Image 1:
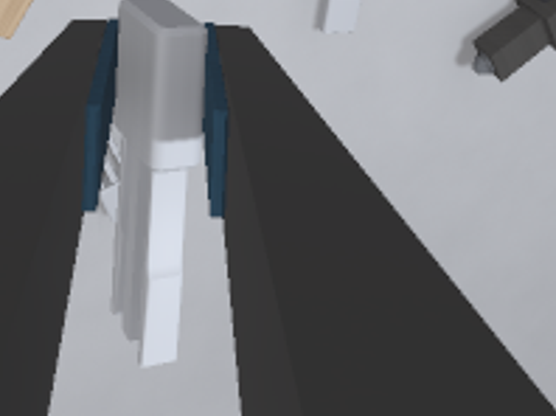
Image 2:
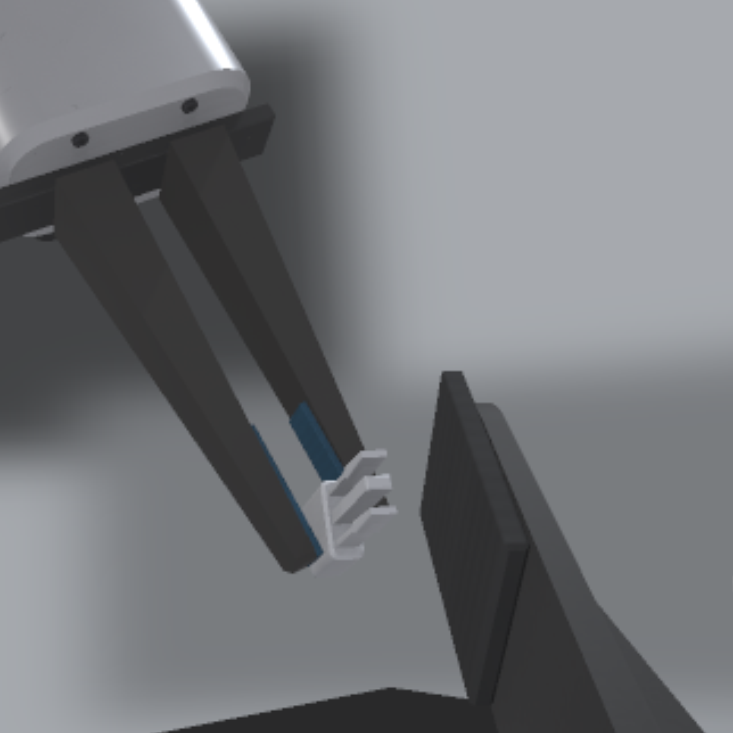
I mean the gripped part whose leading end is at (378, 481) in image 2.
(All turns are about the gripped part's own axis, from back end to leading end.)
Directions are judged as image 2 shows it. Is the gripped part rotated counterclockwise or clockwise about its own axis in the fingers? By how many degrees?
22° clockwise

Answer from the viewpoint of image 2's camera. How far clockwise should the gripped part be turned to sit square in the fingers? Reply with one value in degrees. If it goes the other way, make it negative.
-22

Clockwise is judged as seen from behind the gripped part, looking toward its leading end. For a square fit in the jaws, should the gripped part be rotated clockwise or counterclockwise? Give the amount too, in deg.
22° clockwise
